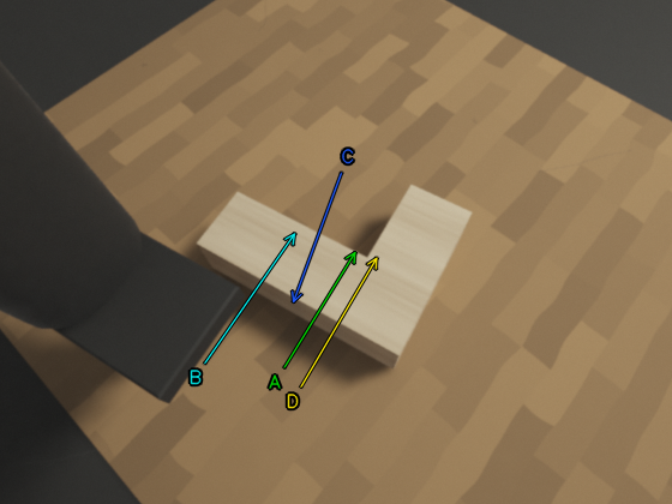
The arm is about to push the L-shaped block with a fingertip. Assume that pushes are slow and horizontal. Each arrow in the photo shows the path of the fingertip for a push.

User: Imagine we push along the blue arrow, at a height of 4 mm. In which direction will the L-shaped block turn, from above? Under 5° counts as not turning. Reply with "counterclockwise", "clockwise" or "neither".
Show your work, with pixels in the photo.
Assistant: The push goes from (341, 172) to (293, 301).
In the photo, it goes mostly down.
The center of mass is at (345, 268). Projected to the push's height, it's at (345, 275).
The push's line passes left of the center of mass.
Pushing down, left of the center of mass, turns it counterclockwise.
Answer: counterclockwise
